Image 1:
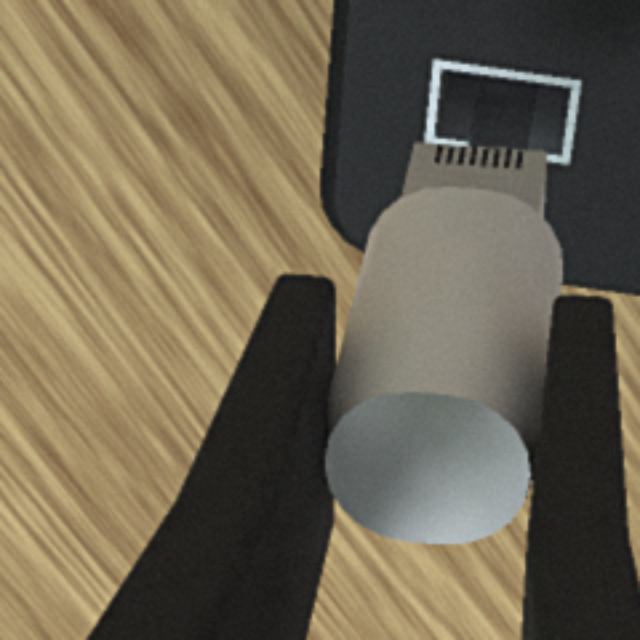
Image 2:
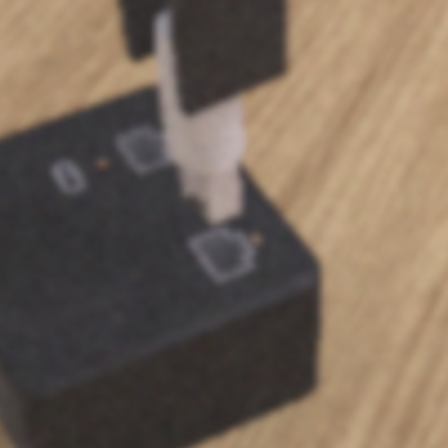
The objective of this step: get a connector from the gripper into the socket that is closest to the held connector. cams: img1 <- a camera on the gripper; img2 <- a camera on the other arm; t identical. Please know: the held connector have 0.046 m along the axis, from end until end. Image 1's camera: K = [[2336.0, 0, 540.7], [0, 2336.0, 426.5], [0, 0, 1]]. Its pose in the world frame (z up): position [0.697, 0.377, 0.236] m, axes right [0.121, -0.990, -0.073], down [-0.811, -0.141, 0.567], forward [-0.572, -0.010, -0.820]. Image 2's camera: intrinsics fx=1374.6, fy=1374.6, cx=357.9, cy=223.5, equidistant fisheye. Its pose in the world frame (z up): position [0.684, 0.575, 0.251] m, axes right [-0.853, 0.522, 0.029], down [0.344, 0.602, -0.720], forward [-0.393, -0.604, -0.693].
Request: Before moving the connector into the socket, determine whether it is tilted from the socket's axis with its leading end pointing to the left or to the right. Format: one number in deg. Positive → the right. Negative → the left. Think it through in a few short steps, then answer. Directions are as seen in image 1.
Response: Leading end at (479, 179)
30 mm back along its center line: (447, 356)
If it were straight, that would be at (443, 366)
The difference has a component of 2.7 px to the right
At about 12.98 px/mm, that's 2.7 / 12.98 = 0.2 mm
Its back end leans asin(0.2 / 30) = 0° that way
Answer: 0
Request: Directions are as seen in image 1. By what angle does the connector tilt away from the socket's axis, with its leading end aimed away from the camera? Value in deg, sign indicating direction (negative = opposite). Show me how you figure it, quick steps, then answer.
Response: If it were straight, the connector would be seen about 29° from end-on
It's seen about 27° from end-on
Its back end leans 29 - 27 = 2° nearer to the camera, so its leading end points further from the camera
Answer: 2
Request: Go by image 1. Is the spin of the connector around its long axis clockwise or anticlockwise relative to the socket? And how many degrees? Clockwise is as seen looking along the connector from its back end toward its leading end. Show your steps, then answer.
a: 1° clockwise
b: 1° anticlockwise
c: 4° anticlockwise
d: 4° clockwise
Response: Across its leading end, its midline runs from (414, 174) to (545, 184)
Matched to the socket, that would run from (414, 170) to (545, 188)
So it's rolled about 4° anticlockwise
Answer: c
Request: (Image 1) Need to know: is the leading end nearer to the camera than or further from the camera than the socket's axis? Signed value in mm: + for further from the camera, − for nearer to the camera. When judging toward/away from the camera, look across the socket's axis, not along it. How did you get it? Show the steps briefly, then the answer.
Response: Image 1: leading end at (479, 179), socket at (502, 112)
Image 2: leading end at (211, 202), socket at (221, 254)
Let g be the gap along the axis, d the offset away from image 1's camera, and s the offset to the right in image 1
s ≈ -0.8 mm
In image 1 it looks 6.1 mm out along the axis: 0.46 g + 0.89 d = 6.1
In image 2 it looks 10.8 mm out along the axis: 0.71 g + 0.26 d + 0.66 s = 10.8
Solving: g = 16.6 mm, d = -1.7 mm
Answer: -1.7
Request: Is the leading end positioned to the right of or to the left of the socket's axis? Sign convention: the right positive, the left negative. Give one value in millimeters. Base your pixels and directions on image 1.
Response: -0.8
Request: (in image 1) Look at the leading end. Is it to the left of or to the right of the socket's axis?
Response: left
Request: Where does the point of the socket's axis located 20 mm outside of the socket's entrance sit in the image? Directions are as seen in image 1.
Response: (482, 217)
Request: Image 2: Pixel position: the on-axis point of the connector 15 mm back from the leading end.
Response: (206, 148)
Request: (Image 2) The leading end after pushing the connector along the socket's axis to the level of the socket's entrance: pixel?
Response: (215, 259)
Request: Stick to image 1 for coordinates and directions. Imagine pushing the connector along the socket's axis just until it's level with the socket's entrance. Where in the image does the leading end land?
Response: (496, 93)
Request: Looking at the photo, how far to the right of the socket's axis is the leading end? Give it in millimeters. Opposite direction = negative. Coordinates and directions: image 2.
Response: -1.4
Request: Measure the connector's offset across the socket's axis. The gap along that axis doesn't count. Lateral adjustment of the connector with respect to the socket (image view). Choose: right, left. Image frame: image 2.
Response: Right
